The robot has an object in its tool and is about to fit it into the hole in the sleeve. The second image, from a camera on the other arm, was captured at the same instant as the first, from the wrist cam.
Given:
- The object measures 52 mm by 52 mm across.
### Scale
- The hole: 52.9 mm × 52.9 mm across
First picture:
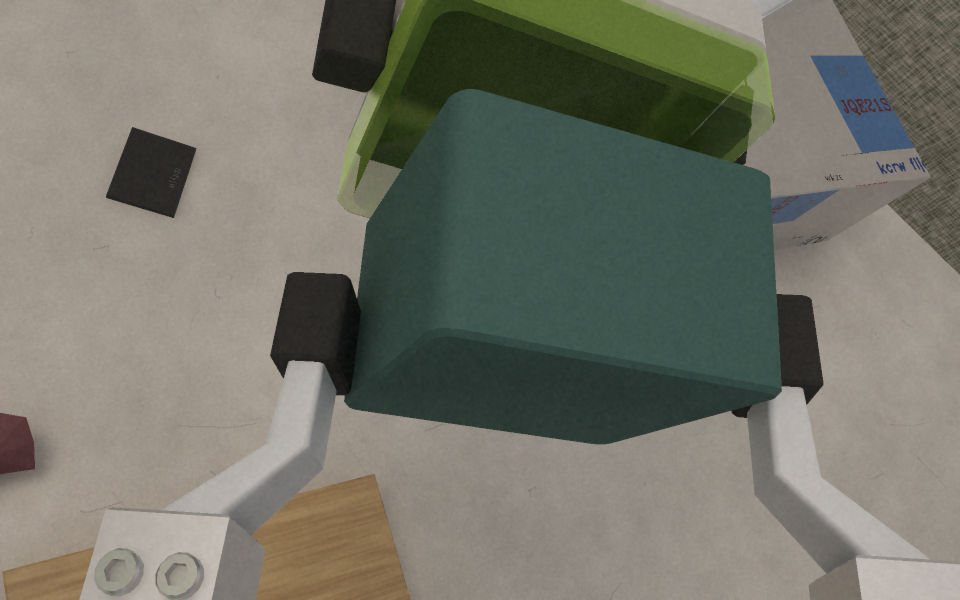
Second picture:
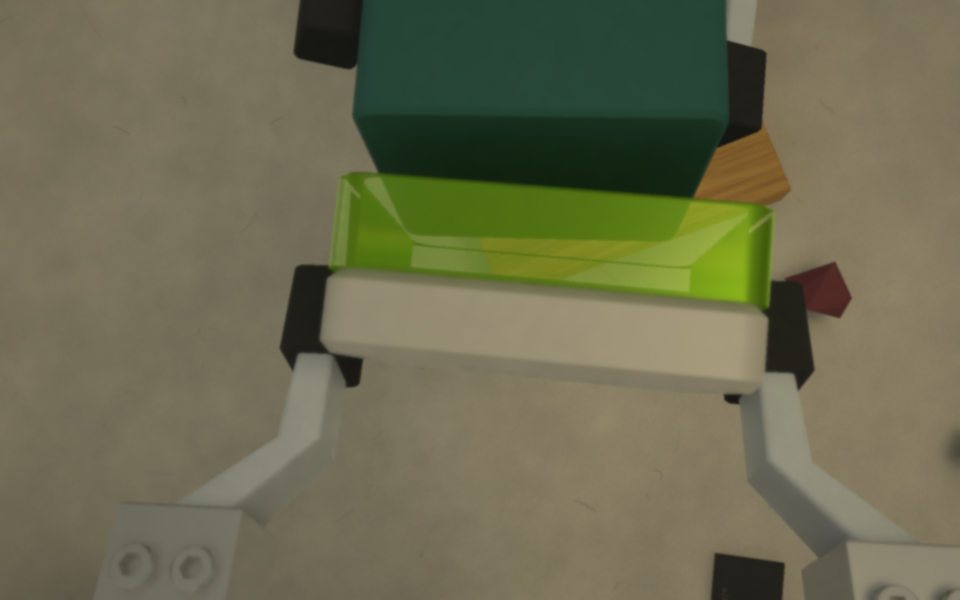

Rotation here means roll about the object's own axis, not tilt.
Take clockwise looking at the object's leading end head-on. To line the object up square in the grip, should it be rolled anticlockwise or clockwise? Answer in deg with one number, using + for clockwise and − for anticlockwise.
24

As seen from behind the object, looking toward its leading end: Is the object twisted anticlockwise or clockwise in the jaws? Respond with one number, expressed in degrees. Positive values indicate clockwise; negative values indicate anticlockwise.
24

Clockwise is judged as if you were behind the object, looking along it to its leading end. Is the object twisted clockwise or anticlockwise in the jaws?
Clockwise

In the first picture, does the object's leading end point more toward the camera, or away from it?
Away
